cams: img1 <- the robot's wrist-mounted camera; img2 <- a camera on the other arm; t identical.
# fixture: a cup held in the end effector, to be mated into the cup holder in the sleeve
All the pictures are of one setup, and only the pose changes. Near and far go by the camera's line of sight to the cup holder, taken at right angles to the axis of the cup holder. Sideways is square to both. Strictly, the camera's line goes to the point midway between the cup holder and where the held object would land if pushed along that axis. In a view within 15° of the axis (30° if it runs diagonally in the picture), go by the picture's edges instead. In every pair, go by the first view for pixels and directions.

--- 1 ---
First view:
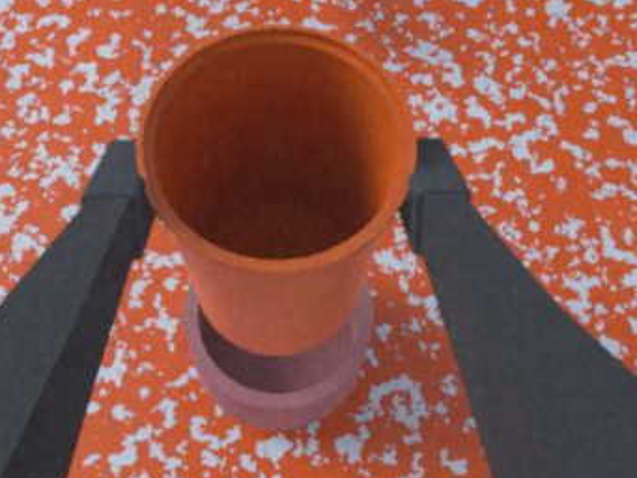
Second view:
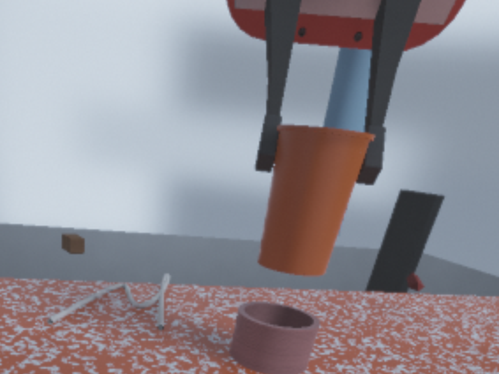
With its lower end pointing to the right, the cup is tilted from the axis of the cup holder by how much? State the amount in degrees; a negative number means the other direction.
0
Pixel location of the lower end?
(278, 274)
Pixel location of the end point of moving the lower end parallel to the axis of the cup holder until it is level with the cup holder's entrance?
(279, 312)
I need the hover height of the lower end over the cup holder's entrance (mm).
27 mm

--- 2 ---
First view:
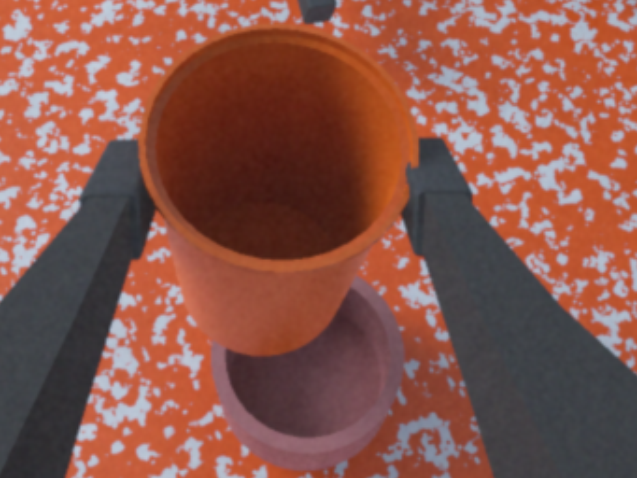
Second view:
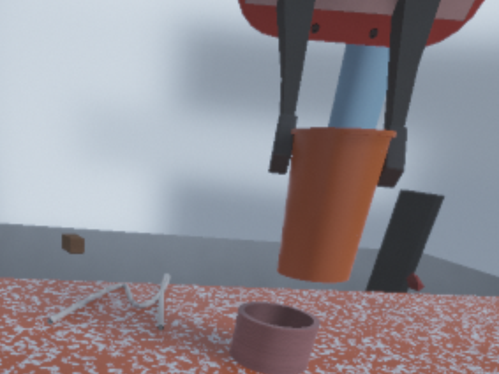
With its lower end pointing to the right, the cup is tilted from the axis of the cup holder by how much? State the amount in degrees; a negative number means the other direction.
-4
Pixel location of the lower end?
(262, 274)
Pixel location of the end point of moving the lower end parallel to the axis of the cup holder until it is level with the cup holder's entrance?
(264, 312)
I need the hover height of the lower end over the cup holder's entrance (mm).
28 mm

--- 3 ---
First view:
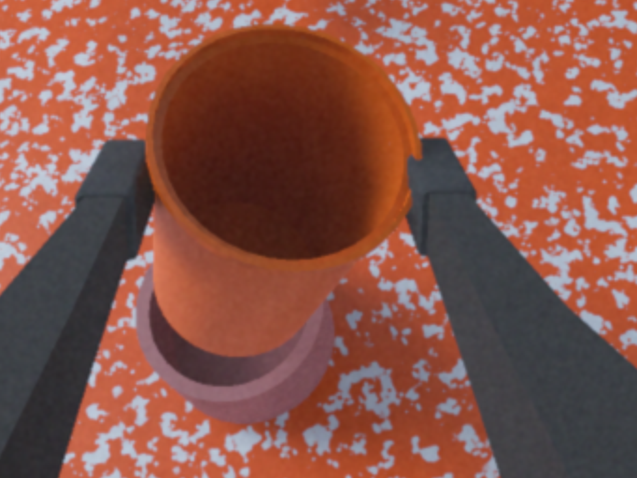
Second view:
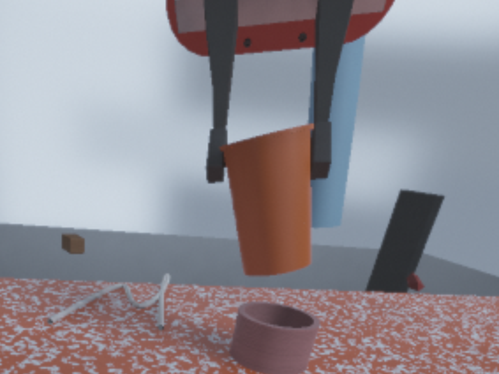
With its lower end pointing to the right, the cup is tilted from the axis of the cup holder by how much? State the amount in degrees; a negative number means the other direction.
-16
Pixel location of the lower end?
(237, 275)
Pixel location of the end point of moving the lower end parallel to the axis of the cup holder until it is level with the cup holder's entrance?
(257, 310)
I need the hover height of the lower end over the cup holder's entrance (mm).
26 mm

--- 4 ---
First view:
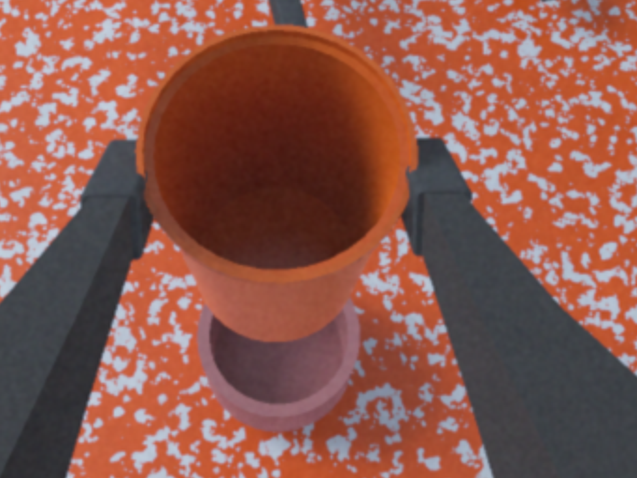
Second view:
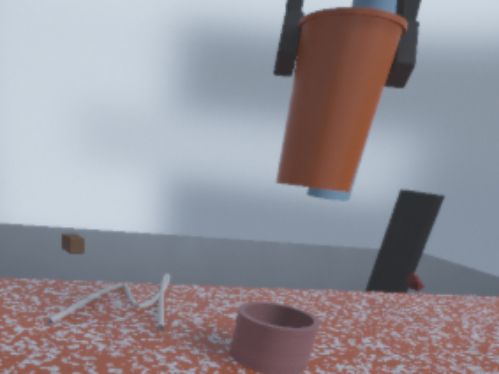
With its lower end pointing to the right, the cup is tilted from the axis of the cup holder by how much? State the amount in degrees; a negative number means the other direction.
0
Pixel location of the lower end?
(276, 260)
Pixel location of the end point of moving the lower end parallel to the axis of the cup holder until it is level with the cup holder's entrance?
(276, 334)
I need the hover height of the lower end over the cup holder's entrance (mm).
67 mm

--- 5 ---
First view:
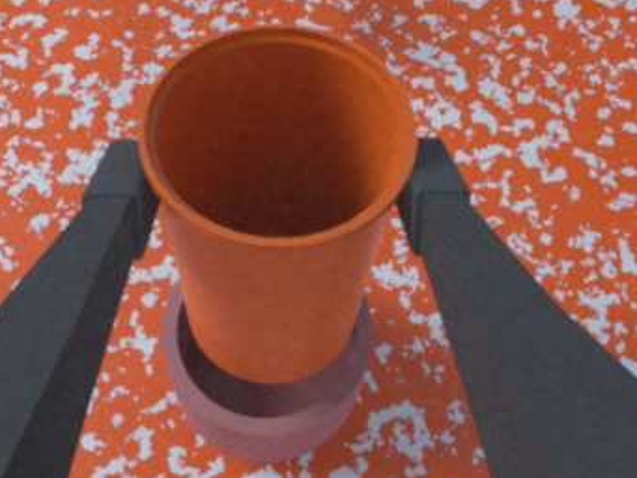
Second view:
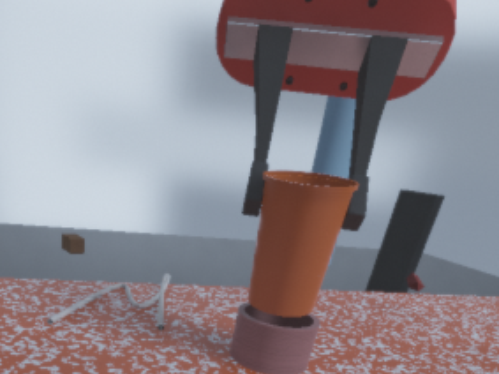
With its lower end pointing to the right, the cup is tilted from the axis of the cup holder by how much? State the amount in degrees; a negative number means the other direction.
-1
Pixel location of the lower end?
(272, 303)
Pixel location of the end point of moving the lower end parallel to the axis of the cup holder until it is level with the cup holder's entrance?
(272, 315)
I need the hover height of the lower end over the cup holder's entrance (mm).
8 mm

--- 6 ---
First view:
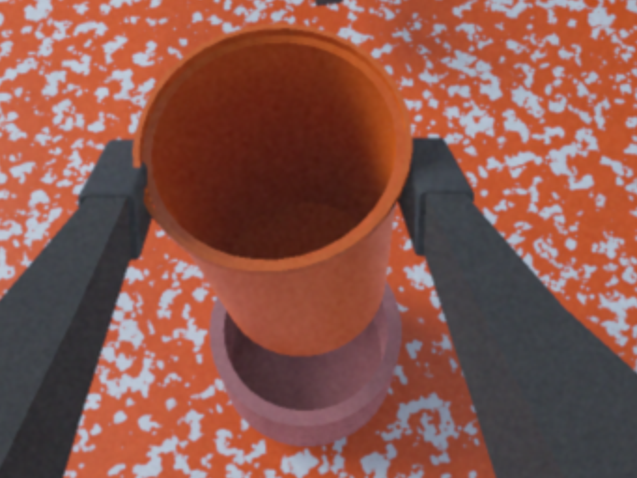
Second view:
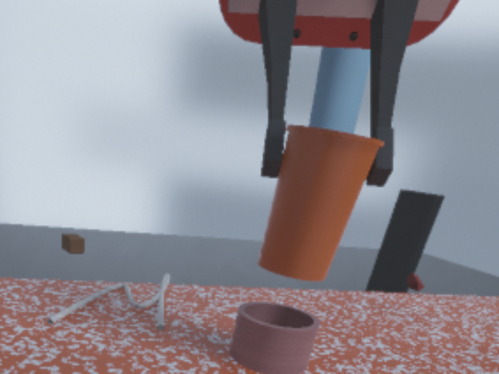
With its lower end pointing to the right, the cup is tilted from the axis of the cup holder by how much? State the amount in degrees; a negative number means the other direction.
4
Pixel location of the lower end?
(303, 275)
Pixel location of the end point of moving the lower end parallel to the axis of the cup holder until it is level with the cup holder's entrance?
(305, 311)
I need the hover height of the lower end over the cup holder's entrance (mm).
26 mm
